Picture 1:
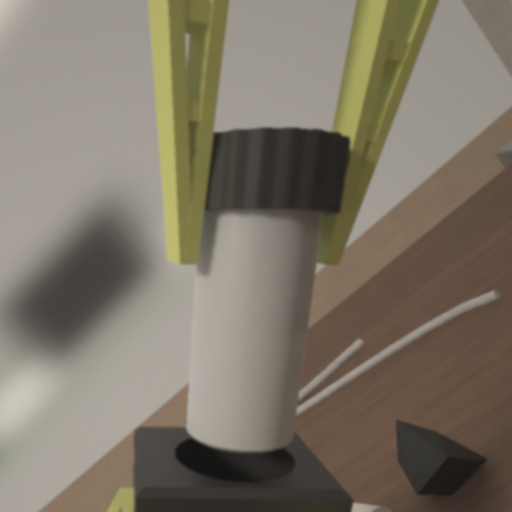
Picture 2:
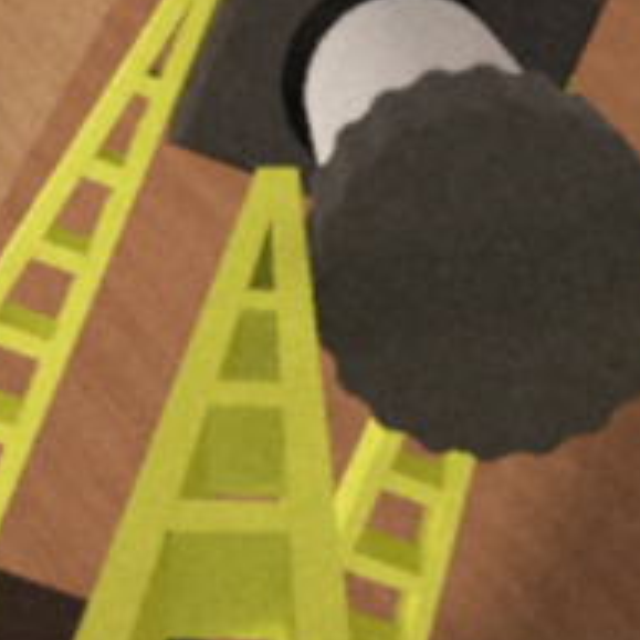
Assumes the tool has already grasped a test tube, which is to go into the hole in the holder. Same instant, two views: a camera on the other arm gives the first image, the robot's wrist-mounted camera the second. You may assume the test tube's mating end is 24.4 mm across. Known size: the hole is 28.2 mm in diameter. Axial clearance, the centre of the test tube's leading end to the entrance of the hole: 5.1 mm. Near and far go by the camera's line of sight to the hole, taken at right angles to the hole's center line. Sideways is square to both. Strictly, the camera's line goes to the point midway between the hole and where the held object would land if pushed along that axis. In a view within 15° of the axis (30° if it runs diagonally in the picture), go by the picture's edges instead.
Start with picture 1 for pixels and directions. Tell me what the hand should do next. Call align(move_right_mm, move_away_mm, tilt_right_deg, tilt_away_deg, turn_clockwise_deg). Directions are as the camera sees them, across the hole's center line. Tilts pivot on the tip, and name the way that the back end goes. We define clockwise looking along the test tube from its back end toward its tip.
align(-0.6, -0.9, 0, 0, 0)
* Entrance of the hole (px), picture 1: (233, 455)
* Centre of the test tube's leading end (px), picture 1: (238, 434)
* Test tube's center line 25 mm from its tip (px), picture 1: (248, 327)
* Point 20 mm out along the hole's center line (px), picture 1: (241, 373)
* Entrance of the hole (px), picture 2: (393, 82)
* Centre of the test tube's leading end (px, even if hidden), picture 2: (406, 90)
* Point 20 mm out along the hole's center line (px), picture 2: (413, 129)
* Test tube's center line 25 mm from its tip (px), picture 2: (436, 152)
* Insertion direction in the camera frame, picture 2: [-0.03, -0.21, 0.98]
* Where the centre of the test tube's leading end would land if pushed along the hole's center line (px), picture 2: (401, 79)
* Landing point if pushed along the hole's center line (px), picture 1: (236, 454)
